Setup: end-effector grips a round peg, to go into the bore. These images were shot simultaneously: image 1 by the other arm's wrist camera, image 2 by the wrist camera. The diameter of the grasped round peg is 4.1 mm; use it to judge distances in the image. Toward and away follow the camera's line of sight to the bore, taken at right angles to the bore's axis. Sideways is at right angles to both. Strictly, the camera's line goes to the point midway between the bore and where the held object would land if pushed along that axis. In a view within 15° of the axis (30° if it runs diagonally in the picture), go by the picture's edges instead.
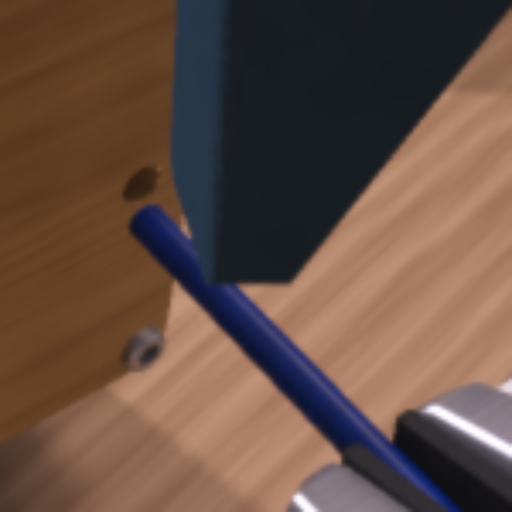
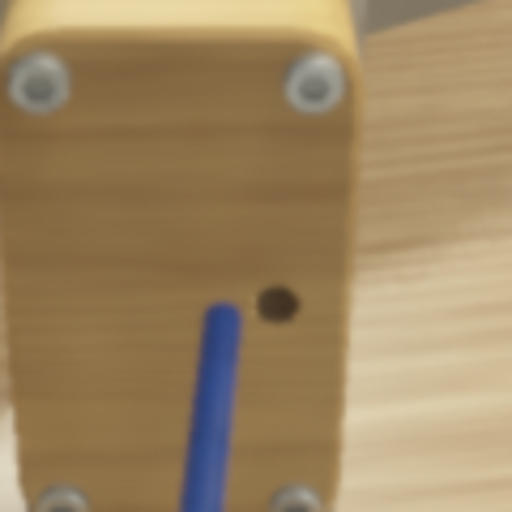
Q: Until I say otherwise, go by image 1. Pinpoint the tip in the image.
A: (144, 220)

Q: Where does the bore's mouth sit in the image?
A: (141, 185)

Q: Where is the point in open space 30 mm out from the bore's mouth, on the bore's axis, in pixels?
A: (333, 349)

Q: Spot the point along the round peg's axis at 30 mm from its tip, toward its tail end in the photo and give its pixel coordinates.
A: (331, 413)

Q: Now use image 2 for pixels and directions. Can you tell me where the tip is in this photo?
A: (222, 318)

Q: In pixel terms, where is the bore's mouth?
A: (277, 306)

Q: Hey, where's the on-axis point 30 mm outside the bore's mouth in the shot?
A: (291, 487)

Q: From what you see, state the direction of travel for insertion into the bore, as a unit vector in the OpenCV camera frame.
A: [0.00, -0.52, 0.85]

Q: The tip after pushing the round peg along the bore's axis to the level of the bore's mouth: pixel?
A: (221, 278)

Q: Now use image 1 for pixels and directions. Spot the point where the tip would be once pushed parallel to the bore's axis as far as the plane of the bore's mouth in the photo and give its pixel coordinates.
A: (100, 181)

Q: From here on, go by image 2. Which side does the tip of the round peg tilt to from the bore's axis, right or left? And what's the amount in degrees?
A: Right, 4.7°

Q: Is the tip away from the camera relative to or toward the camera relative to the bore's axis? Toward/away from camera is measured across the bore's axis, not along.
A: Toward

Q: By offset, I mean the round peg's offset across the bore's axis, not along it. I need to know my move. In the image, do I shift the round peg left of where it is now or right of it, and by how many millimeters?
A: Right of it, 6.0 mm

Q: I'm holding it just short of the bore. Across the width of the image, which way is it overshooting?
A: To the left.
